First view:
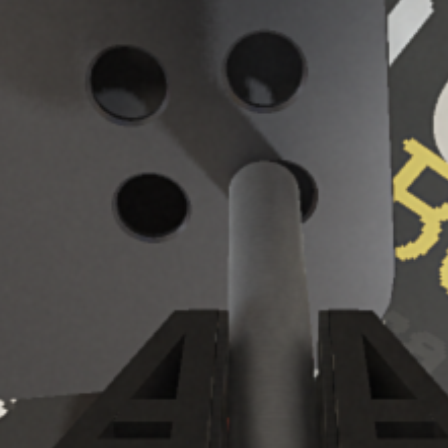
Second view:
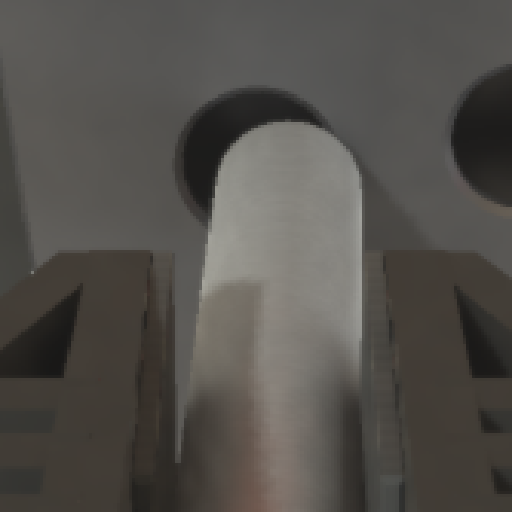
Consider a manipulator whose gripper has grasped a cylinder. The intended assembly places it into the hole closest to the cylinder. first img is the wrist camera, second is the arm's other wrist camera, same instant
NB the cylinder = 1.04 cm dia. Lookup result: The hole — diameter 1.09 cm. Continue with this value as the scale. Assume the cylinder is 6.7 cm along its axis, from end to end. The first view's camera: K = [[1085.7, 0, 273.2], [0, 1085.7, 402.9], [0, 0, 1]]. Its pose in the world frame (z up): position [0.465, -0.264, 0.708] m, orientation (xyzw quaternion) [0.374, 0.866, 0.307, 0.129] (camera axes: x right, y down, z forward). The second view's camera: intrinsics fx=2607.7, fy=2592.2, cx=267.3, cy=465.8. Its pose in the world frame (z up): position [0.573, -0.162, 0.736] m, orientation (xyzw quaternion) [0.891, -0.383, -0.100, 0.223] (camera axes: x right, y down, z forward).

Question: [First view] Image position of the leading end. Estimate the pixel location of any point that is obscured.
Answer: [263, 192]

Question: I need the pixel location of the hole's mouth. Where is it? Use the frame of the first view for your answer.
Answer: [278, 196]

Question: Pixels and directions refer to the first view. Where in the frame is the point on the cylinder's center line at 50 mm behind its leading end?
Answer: [273, 414]

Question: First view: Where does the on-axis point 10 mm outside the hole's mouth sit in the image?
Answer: [279, 229]

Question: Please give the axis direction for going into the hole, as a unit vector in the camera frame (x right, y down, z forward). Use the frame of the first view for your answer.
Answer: [-0.01, -0.63, 0.78]

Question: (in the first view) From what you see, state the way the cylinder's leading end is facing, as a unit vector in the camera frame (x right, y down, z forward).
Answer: [-0.03, -0.65, 0.76]

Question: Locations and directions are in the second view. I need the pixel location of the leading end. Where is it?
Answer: [288, 190]

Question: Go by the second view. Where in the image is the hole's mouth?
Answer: [257, 166]

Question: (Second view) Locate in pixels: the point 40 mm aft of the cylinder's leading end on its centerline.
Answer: [273, 431]

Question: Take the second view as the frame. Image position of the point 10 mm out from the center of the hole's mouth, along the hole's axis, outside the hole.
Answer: [256, 220]

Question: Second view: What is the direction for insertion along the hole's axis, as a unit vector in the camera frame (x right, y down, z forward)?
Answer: [0.01, -0.47, 0.88]

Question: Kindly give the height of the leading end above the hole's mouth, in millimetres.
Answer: 1.3 mm

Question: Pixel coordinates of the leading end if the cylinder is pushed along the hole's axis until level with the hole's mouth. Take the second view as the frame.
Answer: [288, 183]

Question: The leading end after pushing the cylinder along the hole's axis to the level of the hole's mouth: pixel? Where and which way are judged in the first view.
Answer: [263, 188]

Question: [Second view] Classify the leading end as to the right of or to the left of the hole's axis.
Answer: right

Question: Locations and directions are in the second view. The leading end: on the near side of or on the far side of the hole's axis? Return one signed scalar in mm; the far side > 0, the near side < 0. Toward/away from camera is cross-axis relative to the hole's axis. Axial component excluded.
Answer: +1.3

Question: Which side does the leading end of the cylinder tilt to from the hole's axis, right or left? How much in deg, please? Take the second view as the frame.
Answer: right, 1 degree

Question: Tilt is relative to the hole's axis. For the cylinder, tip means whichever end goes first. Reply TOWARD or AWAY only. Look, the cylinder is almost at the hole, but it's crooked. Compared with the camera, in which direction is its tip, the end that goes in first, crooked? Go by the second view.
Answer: AWAY

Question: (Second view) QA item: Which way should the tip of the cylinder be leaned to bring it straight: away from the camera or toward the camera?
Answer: The tip should be leaned 2° toward the camera.
